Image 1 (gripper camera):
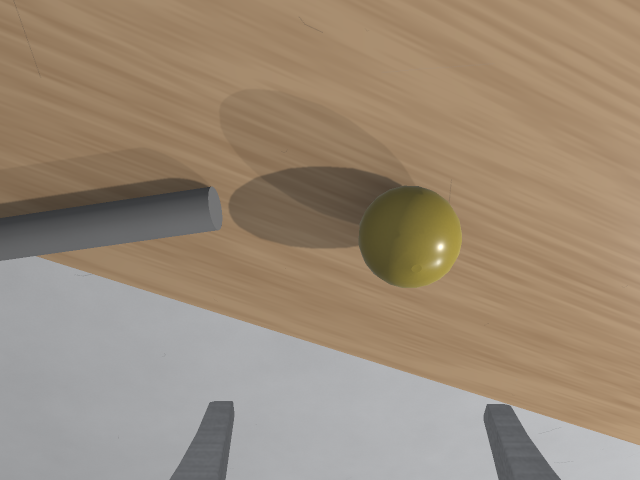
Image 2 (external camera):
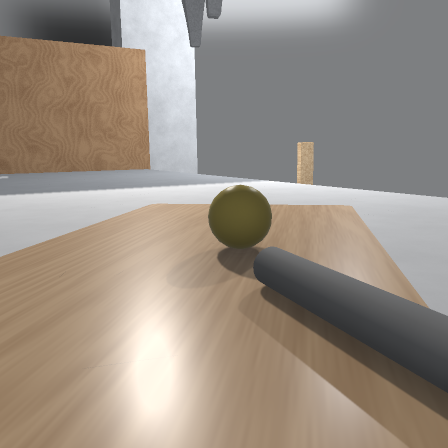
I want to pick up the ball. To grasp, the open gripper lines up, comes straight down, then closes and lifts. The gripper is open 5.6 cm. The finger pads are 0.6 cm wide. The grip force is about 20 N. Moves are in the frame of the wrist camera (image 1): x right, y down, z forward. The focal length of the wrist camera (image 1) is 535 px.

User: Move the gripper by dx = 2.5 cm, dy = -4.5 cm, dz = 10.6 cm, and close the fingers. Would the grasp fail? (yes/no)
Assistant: no

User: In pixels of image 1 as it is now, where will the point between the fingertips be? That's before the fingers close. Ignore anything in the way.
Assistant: [401, 222]

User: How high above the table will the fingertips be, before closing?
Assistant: 1.5 cm
